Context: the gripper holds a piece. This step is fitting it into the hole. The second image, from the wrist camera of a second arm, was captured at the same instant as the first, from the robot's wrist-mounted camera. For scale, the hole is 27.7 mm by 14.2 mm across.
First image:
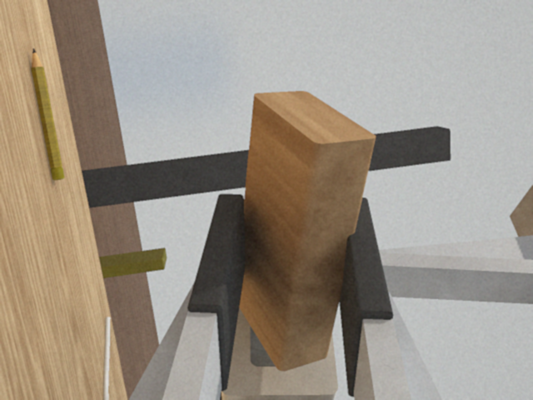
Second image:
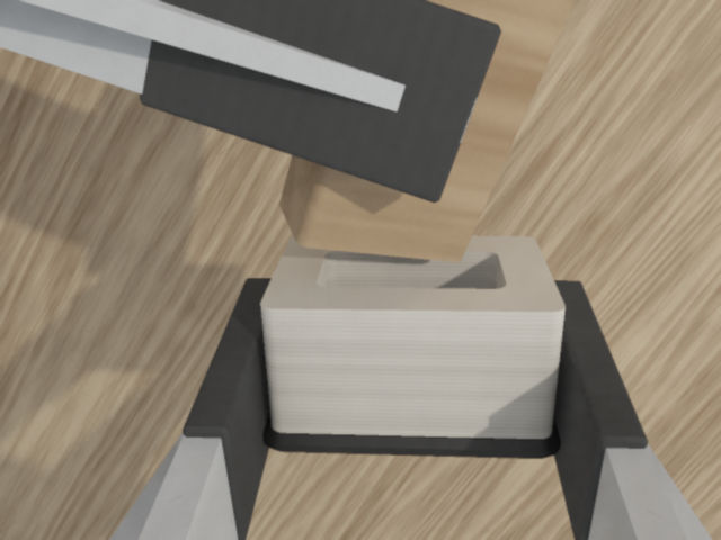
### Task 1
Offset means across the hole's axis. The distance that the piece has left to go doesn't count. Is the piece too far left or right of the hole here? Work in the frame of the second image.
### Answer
left
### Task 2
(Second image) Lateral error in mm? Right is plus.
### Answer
-5.9 mm
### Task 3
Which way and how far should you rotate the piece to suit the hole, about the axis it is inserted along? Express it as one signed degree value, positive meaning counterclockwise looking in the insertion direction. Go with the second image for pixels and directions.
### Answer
-24°
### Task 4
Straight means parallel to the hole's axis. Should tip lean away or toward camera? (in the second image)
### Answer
toward
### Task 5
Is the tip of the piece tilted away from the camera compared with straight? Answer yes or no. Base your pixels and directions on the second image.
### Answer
yes
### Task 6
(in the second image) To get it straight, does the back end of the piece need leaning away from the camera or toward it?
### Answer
Away from the camera
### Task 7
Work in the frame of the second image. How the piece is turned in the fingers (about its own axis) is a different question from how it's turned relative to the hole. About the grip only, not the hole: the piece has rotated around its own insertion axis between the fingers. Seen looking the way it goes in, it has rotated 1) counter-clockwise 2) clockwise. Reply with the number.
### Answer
1
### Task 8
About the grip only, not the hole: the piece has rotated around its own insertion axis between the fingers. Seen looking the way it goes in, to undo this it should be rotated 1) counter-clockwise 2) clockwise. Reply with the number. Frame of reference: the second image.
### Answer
2
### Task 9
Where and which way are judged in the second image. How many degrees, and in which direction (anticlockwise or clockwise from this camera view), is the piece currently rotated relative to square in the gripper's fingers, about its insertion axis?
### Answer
29°, anticlockwise
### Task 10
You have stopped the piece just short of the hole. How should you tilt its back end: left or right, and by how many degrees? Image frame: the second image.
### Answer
Left, 19°
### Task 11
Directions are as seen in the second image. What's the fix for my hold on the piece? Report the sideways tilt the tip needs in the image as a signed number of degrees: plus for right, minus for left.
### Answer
19°
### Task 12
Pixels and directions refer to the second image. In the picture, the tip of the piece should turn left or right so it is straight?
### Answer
right
